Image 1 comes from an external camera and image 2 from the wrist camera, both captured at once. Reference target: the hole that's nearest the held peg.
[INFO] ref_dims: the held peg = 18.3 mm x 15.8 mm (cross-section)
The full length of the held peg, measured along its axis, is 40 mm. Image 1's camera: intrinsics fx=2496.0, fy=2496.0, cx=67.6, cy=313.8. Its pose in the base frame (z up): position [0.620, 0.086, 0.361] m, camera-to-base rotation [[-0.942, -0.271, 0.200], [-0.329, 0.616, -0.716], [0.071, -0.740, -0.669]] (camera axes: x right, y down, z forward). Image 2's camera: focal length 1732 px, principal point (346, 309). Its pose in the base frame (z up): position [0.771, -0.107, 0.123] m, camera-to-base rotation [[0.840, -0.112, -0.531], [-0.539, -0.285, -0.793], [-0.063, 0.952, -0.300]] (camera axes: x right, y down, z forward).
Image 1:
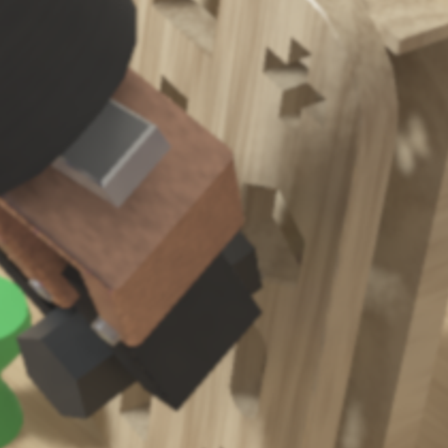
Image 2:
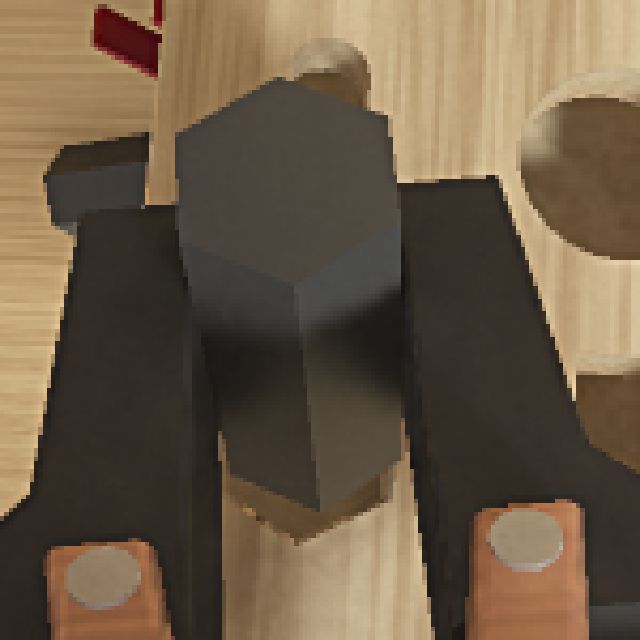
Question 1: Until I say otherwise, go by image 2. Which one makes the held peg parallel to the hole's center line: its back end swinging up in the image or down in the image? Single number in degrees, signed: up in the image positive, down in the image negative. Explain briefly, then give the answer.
Tip at (313, 421)
30 mm back along its center line: (294, 250)
If it were straight, that would be at (341, 329)
The difference has a component of 81.8 px up in the image
At about 12.46 px/mm, that's 81.8 / 12.46 = 6.6 mm
Its back end leans asin(6.6 / 30) = 13° that way, so its tip points down in the image
So: -13

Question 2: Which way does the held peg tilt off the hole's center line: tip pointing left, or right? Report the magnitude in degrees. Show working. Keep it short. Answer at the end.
Tip at (313, 421)
30 mm back along its center line: (294, 250)
If it were straight, that would be at (341, 329)
The difference has a component of 47.1 px left
At about 13.06 px/mm, that's 47.1 / 13.06 = 3.6 mm
Its back end leans asin(3.6 / 30) = 7° that way, so its tip points right
So: right, 7°

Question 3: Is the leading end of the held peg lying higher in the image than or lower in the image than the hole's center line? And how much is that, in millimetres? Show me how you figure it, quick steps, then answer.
Tip at (313, 421), hole at (303, 439)
Gap along the axis ≈ 8.7 mm
Pushed straight in, it lands at (306, 442)
Its miss has a component of 3.0 px down in the image
Scale that way ≈ 10.08 px/mm
Offset = 3.0 / 10.08 = 0.3 mm
So: lower, 0.3 mm

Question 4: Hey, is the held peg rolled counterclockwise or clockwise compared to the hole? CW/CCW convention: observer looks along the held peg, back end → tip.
counterclockwise

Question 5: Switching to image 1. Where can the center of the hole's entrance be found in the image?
(270, 235)

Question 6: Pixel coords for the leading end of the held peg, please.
(228, 248)

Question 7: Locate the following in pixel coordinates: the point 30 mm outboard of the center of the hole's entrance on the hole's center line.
(126, 290)

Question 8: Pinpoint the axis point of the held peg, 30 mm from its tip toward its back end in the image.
(96, 344)

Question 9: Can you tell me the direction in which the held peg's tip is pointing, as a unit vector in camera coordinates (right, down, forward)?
[0.75, -0.55, 0.37]

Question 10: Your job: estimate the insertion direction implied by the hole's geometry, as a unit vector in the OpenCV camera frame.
[0.84, -0.32, 0.44]

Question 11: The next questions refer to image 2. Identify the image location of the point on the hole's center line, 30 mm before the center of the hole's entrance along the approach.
(327, 356)

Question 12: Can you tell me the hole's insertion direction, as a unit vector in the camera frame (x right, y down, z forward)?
[-0.09, 0.29, 0.95]

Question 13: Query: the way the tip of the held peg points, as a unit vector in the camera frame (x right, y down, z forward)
[0.03, 0.50, 0.87]

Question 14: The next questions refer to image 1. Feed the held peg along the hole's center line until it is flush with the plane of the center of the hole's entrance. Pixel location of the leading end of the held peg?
(268, 232)
